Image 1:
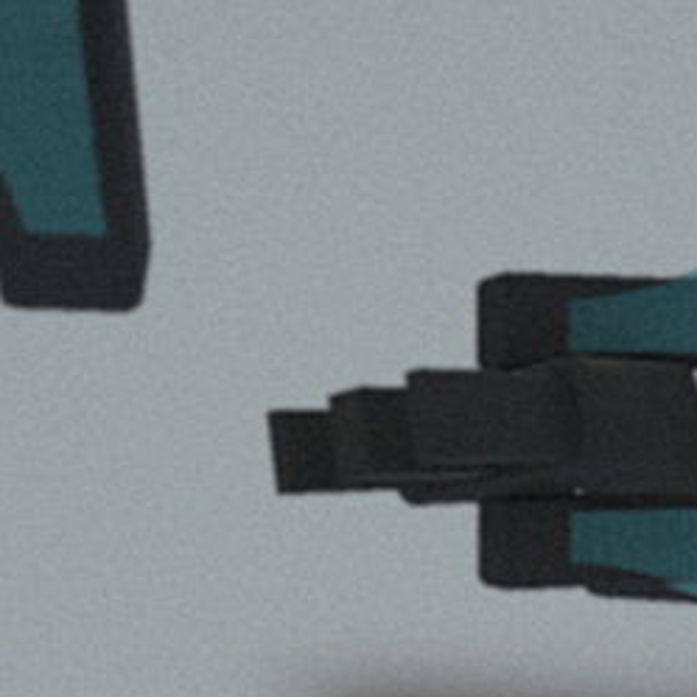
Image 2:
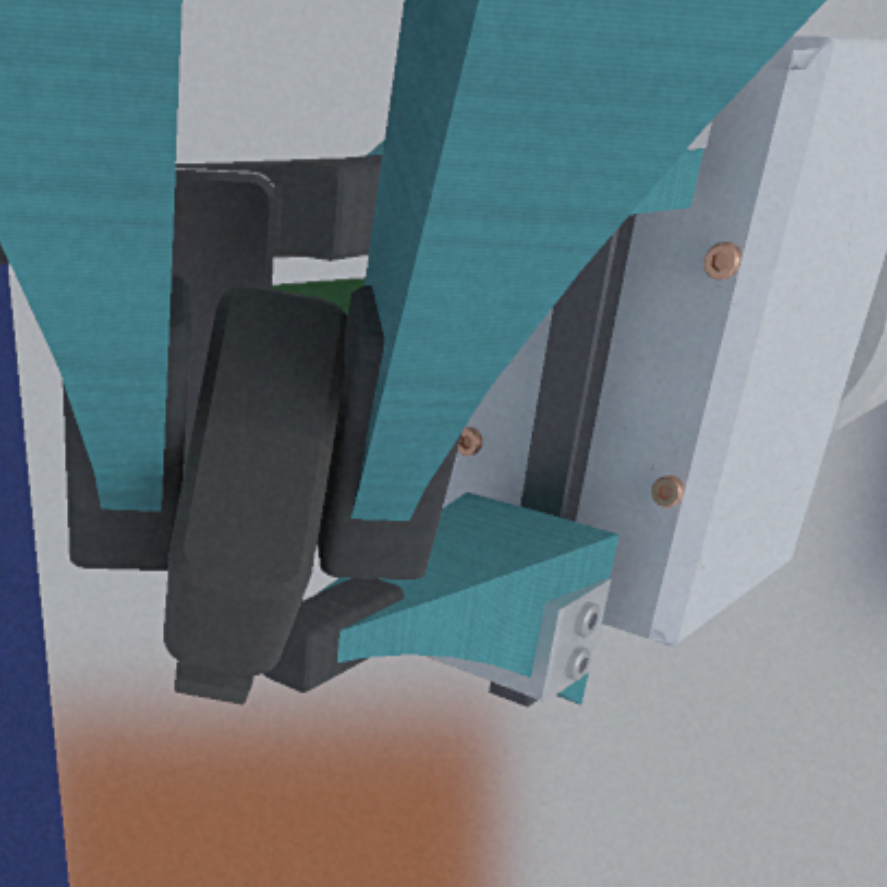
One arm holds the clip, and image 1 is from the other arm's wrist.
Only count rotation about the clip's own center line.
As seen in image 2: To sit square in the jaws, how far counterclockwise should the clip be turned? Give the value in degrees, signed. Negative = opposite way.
+9

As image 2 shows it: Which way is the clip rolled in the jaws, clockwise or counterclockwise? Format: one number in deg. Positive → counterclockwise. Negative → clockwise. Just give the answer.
-9

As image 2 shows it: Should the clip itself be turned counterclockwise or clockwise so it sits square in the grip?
counterclockwise

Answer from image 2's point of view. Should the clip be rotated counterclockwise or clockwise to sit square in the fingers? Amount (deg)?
counterclockwise, 9 deg
